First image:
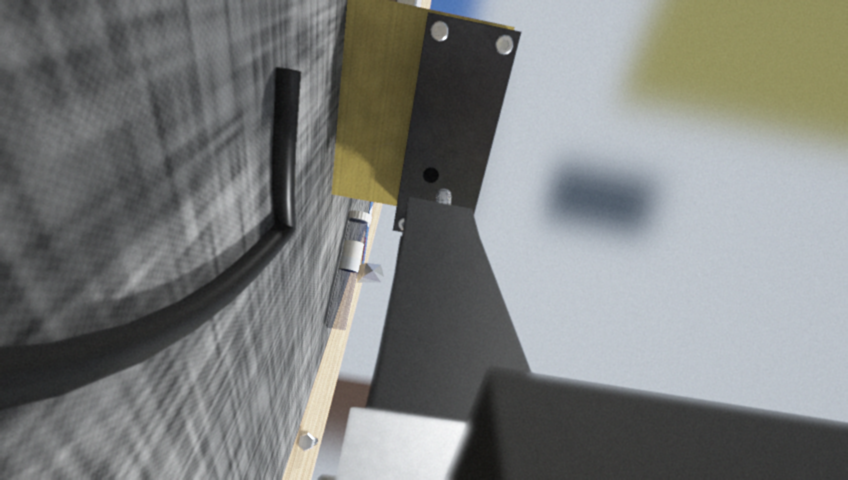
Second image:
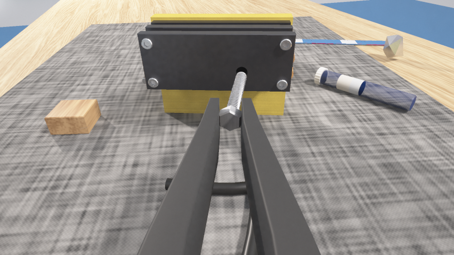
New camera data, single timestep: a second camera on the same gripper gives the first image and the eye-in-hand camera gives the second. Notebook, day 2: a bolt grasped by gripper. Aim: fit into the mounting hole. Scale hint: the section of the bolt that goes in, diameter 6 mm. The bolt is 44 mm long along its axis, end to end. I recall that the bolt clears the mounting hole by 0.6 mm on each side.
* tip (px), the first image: [443, 195]
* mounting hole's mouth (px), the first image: [430, 175]
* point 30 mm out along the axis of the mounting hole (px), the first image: [428, 200]
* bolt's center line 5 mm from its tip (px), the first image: [443, 199]
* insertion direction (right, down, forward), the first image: [0.04, -0.45, 0.89]
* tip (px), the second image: [241, 76]
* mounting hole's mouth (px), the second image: [241, 72]
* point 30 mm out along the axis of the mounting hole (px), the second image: [239, 94]
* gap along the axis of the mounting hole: 20.7 mm
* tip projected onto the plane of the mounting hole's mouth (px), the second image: [242, 63]
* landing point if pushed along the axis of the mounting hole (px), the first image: [444, 178]

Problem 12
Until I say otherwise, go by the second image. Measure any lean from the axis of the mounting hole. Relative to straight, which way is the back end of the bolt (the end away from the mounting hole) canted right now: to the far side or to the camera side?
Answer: Far side

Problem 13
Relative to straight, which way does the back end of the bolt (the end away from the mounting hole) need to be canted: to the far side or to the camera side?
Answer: Camera side

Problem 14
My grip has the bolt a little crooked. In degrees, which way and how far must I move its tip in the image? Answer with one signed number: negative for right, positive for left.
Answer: 4°

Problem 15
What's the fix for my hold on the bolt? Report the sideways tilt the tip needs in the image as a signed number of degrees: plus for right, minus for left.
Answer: -4°

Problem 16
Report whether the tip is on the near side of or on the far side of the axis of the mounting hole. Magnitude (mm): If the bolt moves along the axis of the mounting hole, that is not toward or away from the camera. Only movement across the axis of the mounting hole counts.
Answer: near side, 6.1 mm
